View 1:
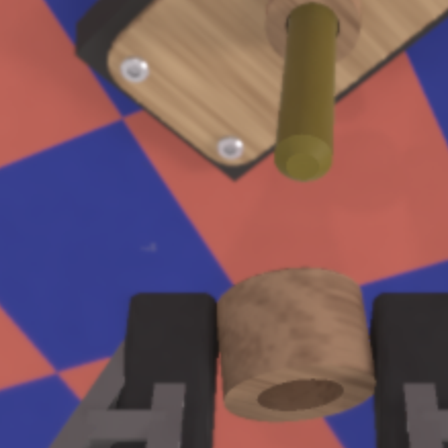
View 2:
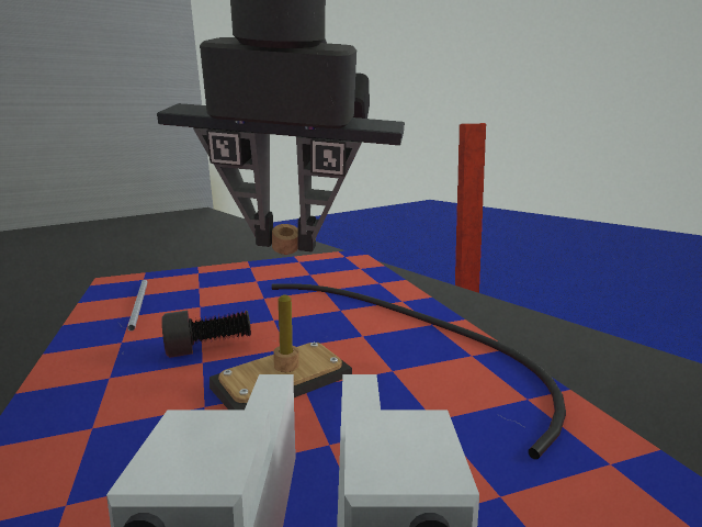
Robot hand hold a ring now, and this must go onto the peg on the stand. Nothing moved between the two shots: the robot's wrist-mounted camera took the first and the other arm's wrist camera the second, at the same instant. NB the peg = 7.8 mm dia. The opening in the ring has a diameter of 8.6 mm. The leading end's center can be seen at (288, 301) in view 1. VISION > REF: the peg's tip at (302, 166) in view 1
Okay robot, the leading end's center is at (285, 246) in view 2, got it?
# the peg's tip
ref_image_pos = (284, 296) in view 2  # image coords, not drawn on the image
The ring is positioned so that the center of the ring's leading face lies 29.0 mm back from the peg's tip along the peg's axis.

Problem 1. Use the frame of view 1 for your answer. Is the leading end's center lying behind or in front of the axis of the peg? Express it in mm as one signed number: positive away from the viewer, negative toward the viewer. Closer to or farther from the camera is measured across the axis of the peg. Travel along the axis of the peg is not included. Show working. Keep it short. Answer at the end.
View 1: leading end at (288, 301), peg at (302, 166)
View 2: leading end at (285, 246), peg at (284, 296)
Let g be the gap along the axis, d the offset away from view 1's camera, and s the offset to the right in view 1
s ≈ -0.5 mm
In view 1 it looks 14.0 mm out along the axis: 0.61 g + 0.79 d = 14.0
In view 2 it looks 28.4 mm out along the axis: 0.92 g - 0.37 d - 0.14 s = 28.4
Solving: g = 28.9 mm, d = -4.6 mm
=> -4.6
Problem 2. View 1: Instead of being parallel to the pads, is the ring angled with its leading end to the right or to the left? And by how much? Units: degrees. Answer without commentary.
Left, 7°
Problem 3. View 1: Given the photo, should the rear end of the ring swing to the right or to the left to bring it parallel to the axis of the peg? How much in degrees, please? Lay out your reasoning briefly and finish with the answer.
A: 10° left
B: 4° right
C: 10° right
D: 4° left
Leading end at (288, 301)
10 mm back along its center line: (300, 391)
If it were straight, that would be at (283, 375)
The difference has a component of 18.2 px to the right
At about 10.24 px/mm, that's 18.2 / 10.24 = 1.8 mm
Its rear end leans asin(1.8 / 10) = 10° that way, so its leading end points to the left
=> A
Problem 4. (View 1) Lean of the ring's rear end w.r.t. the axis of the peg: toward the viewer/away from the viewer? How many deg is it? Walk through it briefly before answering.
If it were straight, the ring would be seen about 46° from end-on
It's seen about 64° from end-on
Its rear end leans 64 - 46 = 18° away from the viewer, so its leading end points toward the viewer
=> Away, 18°
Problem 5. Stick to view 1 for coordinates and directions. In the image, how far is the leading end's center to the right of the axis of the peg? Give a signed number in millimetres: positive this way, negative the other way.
-0.5
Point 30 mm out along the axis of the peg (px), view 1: (290, 339)
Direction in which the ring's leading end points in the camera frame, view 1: [-0.11, -0.86, 0.49]
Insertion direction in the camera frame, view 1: [0.05, -0.67, 0.74]
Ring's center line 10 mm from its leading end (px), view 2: (286, 232)
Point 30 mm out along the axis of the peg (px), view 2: (283, 247)
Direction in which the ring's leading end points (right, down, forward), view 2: [-0.13, 0.77, 0.62]
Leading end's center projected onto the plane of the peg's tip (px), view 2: (286, 293)
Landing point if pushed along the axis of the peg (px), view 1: (301, 137)
